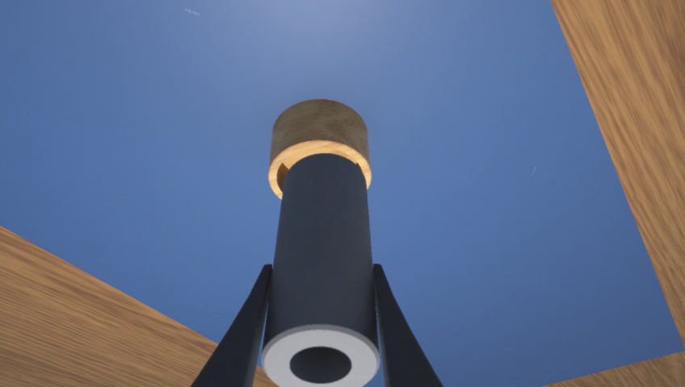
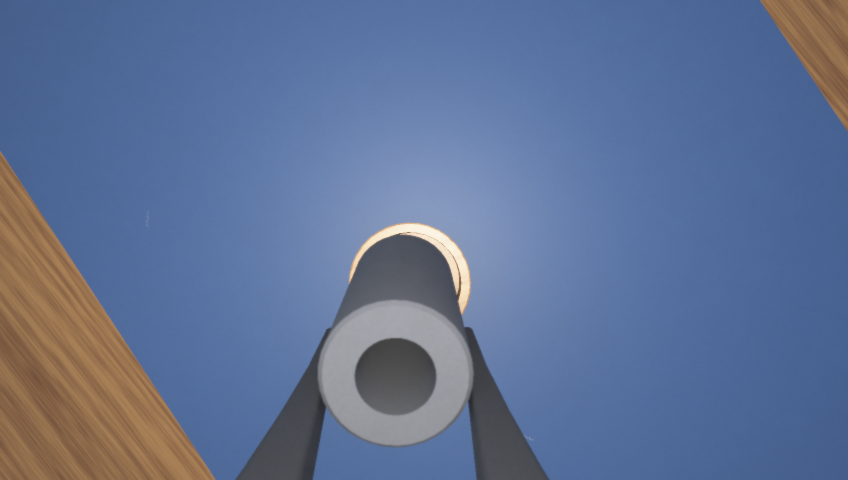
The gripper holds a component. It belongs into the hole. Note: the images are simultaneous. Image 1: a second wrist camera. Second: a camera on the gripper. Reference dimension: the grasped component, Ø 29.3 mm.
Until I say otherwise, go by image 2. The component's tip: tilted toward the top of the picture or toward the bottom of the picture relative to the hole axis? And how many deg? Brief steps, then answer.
Tip at [403, 283]
50 mm back along its center line: [398, 337]
If it were straight, that would be at [394, 297]
The difference has a component of 40.8 px toward the bottom of the picture
At about 4.53 px/mm, that's 40.8 / 4.53 = 9.0 mm
Its tail end leans asin(9.0 / 50) = 10° that way, so its tip points toward the top of the picture
So: 10° up
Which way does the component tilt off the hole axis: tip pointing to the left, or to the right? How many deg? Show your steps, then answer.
Tip at [403, 283]
50 mm back along its center line: [398, 337]
If it were straight, that would be at [394, 297]
The difference has a component of 4.5 px to the right
At about 4.53 px/mm, that's 4.5 / 4.53 = 1.0 mm
Its tail end leans asin(1.0 / 50) = 1° that way, so its tip points to the left
So: 1° left
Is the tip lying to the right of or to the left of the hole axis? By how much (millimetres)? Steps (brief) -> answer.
Tip at [403, 283], hole at [409, 283]
Gap along the axis ≈ 3.8 mm
Pushed straight in, it lands at [403, 282]
Its miss has a component of 6.1 px to the left
Scale that way ≈ 3.32 px/mm
Offset = 6.1 / 3.32 = 1.8 mm
So: 1.8 mm left
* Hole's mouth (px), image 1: [320, 179]
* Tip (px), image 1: [325, 187]
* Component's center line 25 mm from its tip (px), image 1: [324, 234]
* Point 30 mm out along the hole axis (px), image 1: [320, 246]
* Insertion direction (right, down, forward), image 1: [-0.03, -0.74, 0.67]
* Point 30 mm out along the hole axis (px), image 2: [406, 290]
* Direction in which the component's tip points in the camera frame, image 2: [-0.01, -0.18, 0.98]
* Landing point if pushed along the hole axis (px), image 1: [325, 179]
